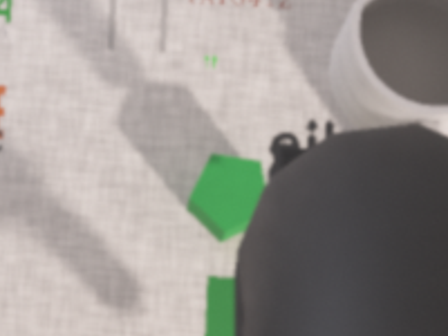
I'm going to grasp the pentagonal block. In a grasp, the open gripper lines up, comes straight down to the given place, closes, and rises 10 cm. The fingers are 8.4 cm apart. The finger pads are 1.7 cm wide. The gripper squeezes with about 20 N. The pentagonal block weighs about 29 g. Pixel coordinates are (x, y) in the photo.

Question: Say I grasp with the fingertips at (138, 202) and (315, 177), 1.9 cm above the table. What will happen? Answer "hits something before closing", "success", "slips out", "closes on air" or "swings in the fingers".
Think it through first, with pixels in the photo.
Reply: Way in: clear.
The fingers overlap it by 1.6 cm from their tips.
Width at the pads: 3.5 cm
Once gripped, the pads press on it head-on.
Weight: about 29 g
Center of mass: (228, 196), 0.3 cm horizontally from the middle of where it's gripped
The pads can hold that.
Answer: success
